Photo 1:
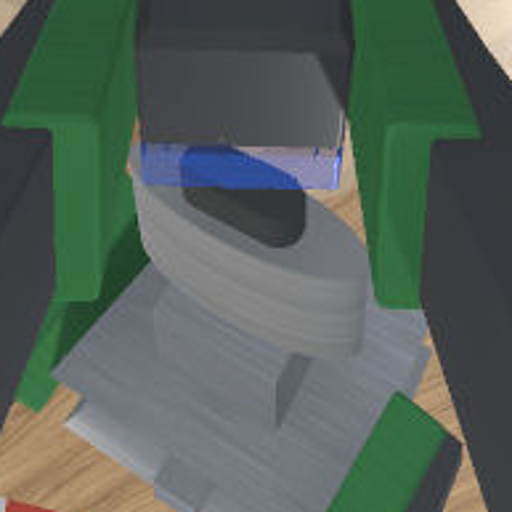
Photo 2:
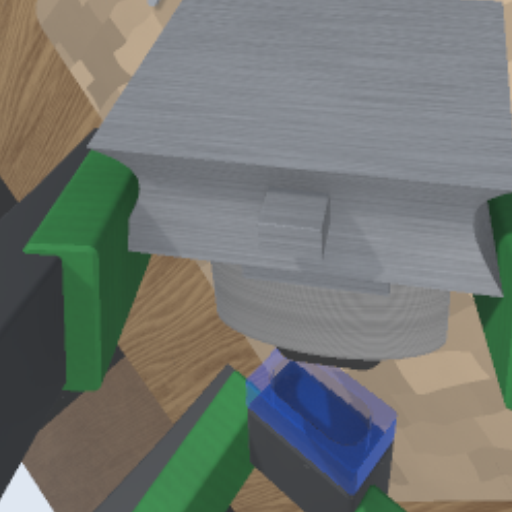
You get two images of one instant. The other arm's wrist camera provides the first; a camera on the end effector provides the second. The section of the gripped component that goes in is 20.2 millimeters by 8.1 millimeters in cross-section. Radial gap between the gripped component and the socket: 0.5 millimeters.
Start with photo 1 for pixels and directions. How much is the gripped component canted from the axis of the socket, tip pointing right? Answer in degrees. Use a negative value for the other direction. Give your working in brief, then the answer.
Tip at [241, 177]
50 mm back along its center line: [251, 353]
If it were straight, that would be at [236, 351]
The difference has a component of 14.3 px right
At about 5.74 px/mm, that's 14.3 / 5.74 = 2.5 mm
Its back end leans asin(2.5 / 50) = 3° that way, so its tip points left
Answer: -3

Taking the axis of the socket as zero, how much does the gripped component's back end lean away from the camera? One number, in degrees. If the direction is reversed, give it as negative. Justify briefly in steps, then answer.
Tip at [241, 177]
50 mm back along its center line: [251, 353]
If it were straight, that would be at [236, 351]
The difference has a component of 1.8 px towards the camera
At about 6.01 px/mm, that's 1.8 / 6.01 = 0.3 mm
Its back end leans asin(0.3 / 50) = 0° that way
Answer: 0

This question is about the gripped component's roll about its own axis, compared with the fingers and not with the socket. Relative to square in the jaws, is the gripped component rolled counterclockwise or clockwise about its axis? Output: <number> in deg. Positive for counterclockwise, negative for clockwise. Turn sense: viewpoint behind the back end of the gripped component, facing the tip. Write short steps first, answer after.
Across its tip, its midline runs from [187, 150] to [299, 206]
Square in the fingers, that would run from [192, 143] to [293, 213]
So it's rolled about 9° clockwise
Answer: -9

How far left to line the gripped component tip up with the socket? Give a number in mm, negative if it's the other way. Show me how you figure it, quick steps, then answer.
Tip at [241, 177], socket at [241, 143]
Gap along the axis ≈ 11.6 mm
Pushed straight in, it lands at [243, 126]
Its miss has a component of 0.9 px right
Scale that way ≈ 7.22 px/mm
Offset = 0.9 / 7.22 = 0.1 mm
Answer: 0.1

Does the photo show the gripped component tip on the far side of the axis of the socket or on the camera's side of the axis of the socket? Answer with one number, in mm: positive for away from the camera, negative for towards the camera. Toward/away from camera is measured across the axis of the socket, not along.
2.7

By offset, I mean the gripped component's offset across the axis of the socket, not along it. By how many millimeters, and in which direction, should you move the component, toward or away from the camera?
2.7 mm toward the camera

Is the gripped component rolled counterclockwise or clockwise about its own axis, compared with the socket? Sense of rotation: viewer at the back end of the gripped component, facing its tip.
Counterclockwise
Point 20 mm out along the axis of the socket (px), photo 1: [239, 227]
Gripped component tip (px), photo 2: [330, 346]
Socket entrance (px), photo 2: [320, 396]
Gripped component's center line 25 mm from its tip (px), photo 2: [327, 247]
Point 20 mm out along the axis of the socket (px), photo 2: [322, 327]
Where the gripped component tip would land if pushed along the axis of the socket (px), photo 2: [328, 385]

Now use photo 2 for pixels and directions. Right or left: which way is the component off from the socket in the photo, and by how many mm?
Right, 1.5 mm
